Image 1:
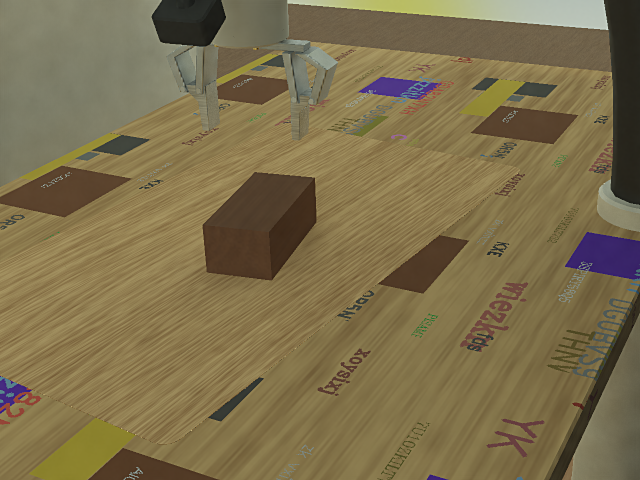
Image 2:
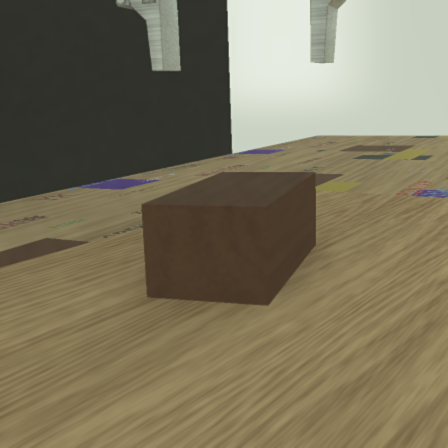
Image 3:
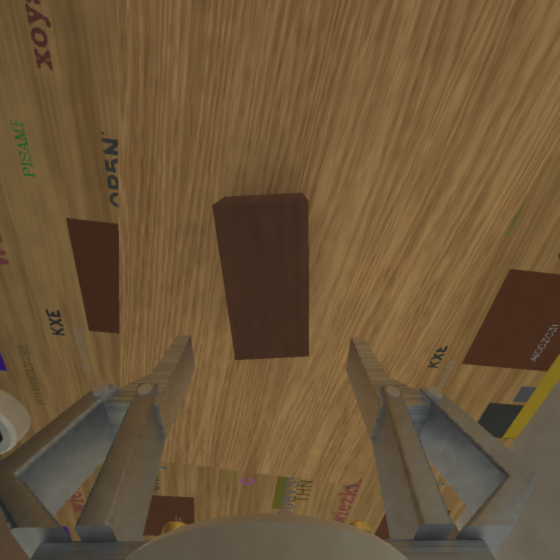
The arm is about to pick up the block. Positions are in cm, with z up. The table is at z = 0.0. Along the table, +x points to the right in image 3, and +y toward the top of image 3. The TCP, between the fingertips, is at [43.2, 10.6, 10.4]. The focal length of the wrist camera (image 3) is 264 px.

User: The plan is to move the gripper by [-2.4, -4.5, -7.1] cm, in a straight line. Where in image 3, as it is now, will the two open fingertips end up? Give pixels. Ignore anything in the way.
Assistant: [195, 339] and [289, 340]

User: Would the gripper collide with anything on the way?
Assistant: Yes.
